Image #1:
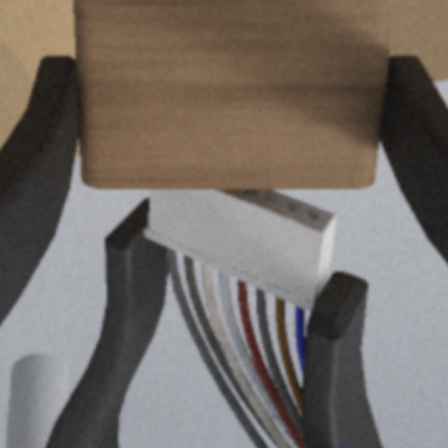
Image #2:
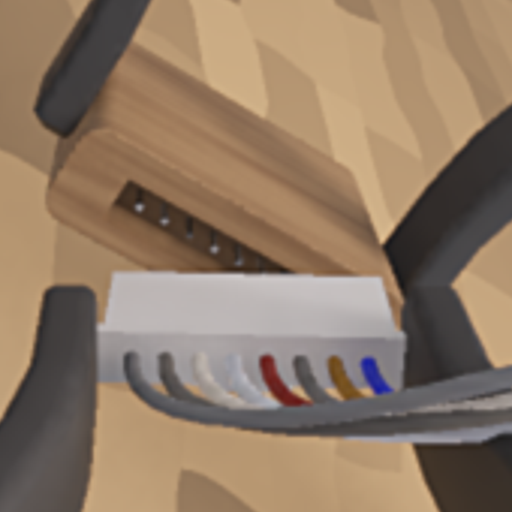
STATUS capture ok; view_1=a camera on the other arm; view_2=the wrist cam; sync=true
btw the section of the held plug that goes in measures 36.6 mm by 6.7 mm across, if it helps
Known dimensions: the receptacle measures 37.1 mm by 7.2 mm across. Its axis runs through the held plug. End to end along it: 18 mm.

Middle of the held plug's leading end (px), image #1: [241, 187]
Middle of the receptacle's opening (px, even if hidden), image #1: [226, 163]
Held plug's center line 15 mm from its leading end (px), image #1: [234, 250]
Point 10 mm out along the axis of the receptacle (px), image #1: [224, 206]
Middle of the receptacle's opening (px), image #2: [227, 261]
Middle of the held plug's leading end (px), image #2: [246, 295]
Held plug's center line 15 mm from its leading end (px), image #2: [249, 348]
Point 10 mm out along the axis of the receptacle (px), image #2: [231, 295]
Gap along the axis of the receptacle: 6.2 mm
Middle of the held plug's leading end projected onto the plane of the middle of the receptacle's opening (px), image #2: [243, 275]
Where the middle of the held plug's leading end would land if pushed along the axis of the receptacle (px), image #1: [242, 160]

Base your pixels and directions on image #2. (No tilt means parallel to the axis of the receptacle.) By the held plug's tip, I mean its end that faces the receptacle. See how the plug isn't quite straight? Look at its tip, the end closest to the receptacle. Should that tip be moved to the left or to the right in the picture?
Left

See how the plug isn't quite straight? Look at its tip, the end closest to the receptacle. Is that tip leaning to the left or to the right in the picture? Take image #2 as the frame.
Right

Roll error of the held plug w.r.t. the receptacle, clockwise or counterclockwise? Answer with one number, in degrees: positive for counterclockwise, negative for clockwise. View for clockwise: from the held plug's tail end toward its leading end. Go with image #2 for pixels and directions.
31.4

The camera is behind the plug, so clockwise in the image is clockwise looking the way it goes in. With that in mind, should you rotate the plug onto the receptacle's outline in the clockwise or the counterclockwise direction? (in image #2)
Rotate it in the clockwise direction.

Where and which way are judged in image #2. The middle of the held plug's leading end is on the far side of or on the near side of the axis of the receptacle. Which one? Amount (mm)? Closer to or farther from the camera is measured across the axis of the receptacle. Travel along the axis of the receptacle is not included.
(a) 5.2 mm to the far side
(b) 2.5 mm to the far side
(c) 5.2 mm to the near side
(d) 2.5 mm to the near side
b

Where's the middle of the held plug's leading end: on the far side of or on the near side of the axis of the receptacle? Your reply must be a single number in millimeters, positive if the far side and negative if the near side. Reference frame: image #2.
2.5

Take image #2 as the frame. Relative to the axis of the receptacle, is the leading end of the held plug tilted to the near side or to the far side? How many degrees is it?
Far side, 2.6°

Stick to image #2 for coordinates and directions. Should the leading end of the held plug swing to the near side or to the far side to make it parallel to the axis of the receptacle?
Near side
